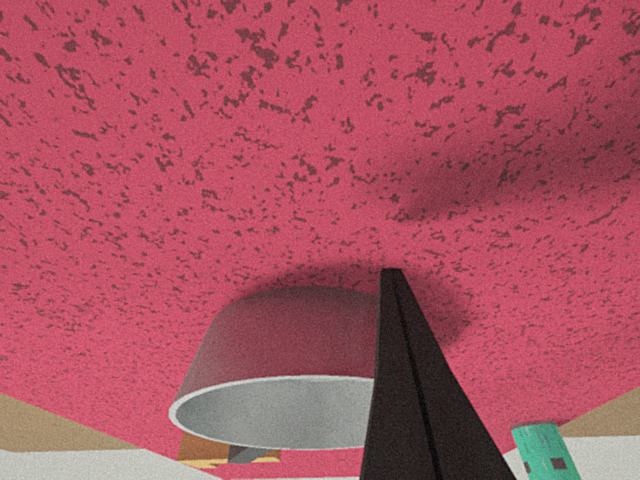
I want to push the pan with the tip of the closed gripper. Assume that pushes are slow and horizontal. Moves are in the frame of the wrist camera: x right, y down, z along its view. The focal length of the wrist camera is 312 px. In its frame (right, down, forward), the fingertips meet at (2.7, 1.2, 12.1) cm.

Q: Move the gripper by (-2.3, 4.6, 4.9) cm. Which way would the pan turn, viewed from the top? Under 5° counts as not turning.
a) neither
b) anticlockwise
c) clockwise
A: a

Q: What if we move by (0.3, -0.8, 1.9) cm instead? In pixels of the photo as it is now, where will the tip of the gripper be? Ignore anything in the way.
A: (385, 249)

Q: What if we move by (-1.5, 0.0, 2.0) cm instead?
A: (345, 267)

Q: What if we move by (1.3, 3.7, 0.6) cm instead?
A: (418, 361)

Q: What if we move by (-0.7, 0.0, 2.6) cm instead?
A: (362, 266)
